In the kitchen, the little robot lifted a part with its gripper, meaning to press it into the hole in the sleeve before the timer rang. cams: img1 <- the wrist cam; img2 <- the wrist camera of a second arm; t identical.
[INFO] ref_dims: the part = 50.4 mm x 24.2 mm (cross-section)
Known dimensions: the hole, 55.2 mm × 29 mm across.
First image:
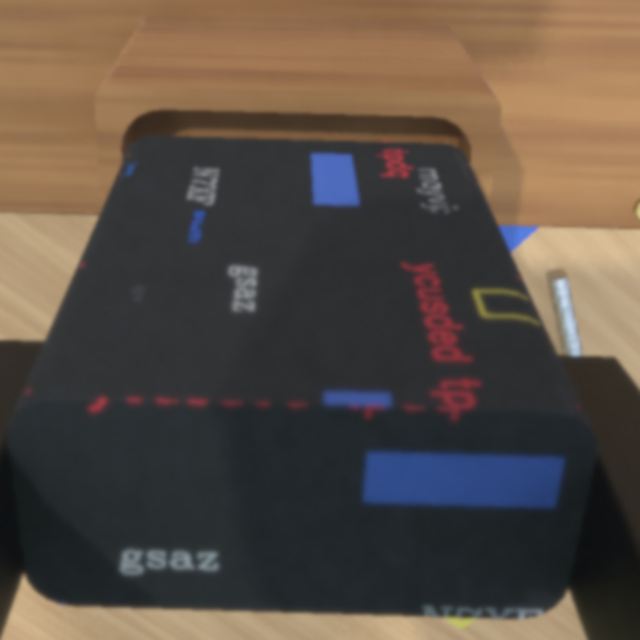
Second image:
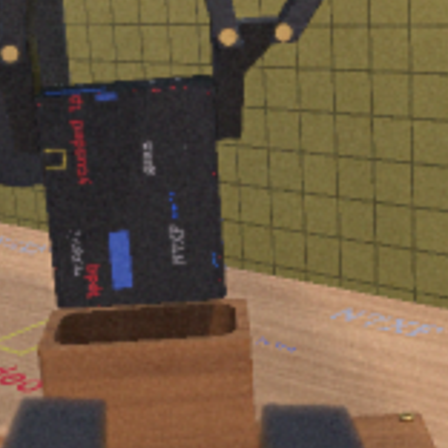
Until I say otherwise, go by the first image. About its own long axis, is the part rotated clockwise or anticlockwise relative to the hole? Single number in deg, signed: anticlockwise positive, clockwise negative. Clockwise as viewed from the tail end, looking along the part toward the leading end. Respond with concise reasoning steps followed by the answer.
Across its leading end, its midline runs from (126, 210) to (464, 219)
Matched to the hole, that would run from (126, 210) to (464, 219)
So it's rolled about 0°
Final answer: 0
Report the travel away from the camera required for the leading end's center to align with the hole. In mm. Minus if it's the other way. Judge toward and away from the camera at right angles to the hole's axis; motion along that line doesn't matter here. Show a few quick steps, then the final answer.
The first image: leading end at (295, 214), hole at (294, 198)
The second image: leading end at (142, 291), hole at (145, 323)
Let g be the gap along the axis, d the offset away from the first image's camera, and s the offset to the right in the first image
s ≈ 0.1 mm
In the first image it looks 2.4 mm out along the axis: 0.41 g + 0.91 d = 2.4
In the second image it looks 9.5 mm out along the axis: 0.94 g + 0.34 d + 0.01 s = 9.5
Solving: g = 10.9 mm, d = -2.3 mm
Final answer: 2.3
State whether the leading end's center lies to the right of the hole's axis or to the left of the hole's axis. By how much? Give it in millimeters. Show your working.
Leading end at (295, 214), hole at (294, 198)
Gap along the axis ≈ 10.9 mm
Pushed straight in, it lands at (295, 185)
Its miss has a component of 0.7 px to the right
Scale that way ≈ 6.23 px/mm
Offset = 0.7 / 6.23 = 0.1 mm
Final answer: 0.1 mm right
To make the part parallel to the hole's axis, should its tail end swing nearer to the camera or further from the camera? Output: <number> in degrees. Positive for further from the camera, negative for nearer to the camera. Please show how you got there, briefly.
Leading end at (295, 214)
50 mm back along its center line: (297, 427)
If it were straight, that would be at (298, 424)
The difference has a component of 2.8 px further from the camera
At about 8.07 px/mm, that's 2.8 / 8.07 = 0.3 mm
Its tail end leans asin(0.3 / 50) = 0° that way
Final answer: 0
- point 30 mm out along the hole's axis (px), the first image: (295, 290)
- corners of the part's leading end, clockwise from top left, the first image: (123, 134), (473, 143), (455, 289), (130, 280)
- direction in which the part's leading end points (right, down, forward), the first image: [0.02, -0.42, 0.91]
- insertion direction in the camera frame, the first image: [0.02, -0.42, 0.91]
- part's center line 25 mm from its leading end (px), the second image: (135, 211)
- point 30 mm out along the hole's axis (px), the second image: (137, 229)
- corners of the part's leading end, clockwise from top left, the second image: (64, 284), (225, 274), (226, 299), (54, 310)
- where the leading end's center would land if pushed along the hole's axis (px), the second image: (145, 325)
